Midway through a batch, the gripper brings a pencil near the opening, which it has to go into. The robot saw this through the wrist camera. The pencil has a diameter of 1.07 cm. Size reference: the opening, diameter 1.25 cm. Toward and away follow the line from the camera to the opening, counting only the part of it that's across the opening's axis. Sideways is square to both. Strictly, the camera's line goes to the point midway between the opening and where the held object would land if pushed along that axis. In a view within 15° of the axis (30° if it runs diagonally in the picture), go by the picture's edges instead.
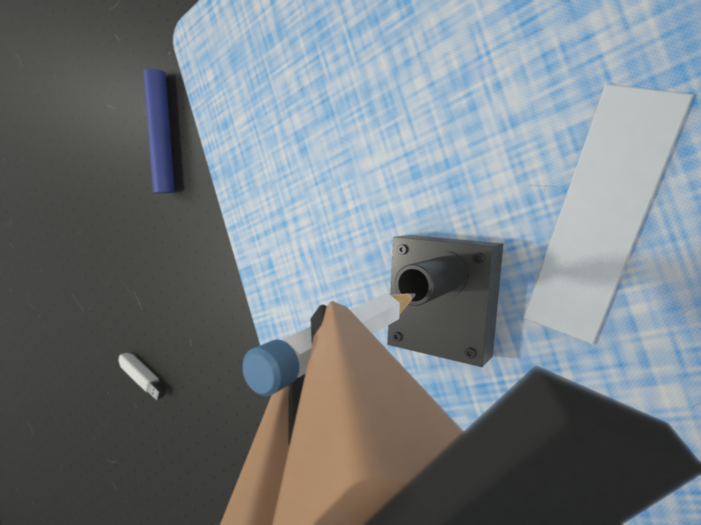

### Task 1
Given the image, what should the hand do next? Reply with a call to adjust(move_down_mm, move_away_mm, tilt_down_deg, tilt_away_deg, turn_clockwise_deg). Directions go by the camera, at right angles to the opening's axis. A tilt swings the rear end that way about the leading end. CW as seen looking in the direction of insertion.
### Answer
adjust(-3.5, -0.2, -2, 1, 0)
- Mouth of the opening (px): (413, 285)
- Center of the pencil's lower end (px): (414, 294)
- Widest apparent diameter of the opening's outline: 33 px
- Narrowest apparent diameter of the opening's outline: 30 px
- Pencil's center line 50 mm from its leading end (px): (344, 330)
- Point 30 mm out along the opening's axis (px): (374, 298)
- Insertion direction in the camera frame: [0.53, -0.10, 0.84]
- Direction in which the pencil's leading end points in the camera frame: [0.51, -0.14, 0.85]
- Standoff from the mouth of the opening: 1.7 mm
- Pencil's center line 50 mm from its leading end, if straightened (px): (340, 323)
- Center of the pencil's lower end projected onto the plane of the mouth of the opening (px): (415, 294)
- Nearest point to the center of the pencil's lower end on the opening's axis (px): (411, 285)
